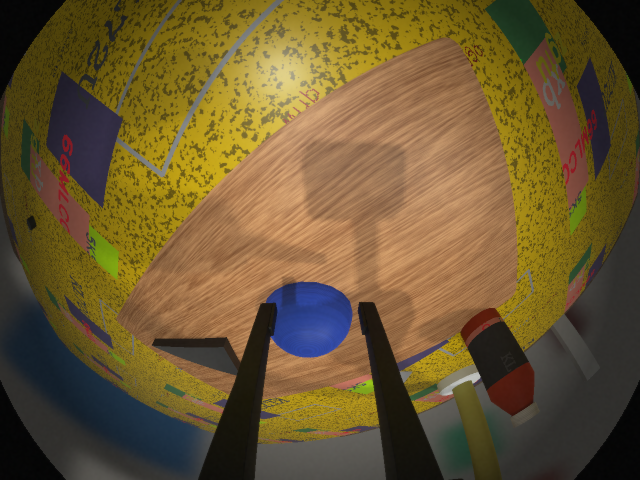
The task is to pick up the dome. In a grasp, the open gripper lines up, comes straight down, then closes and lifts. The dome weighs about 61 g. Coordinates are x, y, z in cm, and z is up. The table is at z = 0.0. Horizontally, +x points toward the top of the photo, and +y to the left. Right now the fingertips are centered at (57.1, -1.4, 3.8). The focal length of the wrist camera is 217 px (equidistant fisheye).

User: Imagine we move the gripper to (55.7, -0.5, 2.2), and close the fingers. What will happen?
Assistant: The fingers miss it, and close on air.

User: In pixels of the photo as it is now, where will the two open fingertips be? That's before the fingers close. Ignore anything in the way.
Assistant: (269, 302) and (339, 302)

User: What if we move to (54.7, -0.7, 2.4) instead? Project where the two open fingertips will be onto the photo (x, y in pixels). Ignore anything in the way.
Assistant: (274, 315) and (341, 315)

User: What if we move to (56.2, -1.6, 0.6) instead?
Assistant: (287, 280) and (352, 280)

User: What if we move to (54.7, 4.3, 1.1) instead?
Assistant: (214, 298) and (269, 301)

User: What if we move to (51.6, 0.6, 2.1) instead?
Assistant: (264, 336) and (320, 337)
